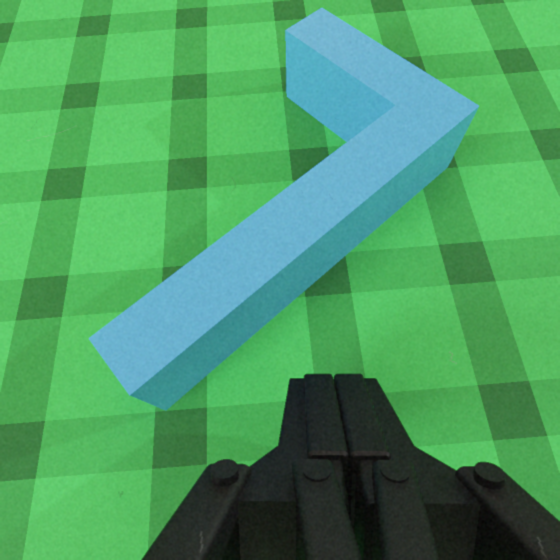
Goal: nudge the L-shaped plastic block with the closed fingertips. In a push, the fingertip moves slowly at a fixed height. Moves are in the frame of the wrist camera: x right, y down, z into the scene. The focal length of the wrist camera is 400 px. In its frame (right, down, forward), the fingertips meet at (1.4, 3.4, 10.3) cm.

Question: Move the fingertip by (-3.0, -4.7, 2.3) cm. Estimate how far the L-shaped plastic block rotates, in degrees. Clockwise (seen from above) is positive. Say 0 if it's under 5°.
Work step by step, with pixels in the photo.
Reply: The push goes from (332, 410) to (228, 236).
In the photo, it goes mostly up.
The center of mass is at (321, 187).
The push's line passes left of the center of mass.
Pushing up, left of the center of mass, turns it clockwise.
Answer: 27

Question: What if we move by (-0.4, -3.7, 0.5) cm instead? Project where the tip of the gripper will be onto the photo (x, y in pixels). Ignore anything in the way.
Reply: (314, 266)
